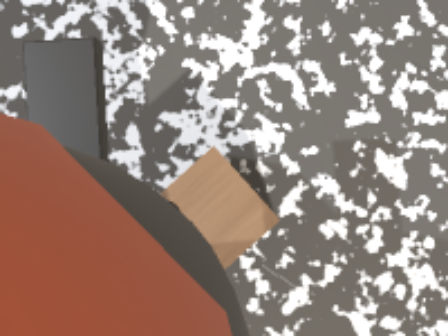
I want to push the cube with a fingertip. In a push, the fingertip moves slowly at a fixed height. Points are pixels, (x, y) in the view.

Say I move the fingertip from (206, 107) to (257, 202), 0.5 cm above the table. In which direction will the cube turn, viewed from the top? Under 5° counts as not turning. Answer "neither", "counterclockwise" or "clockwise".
clockwise
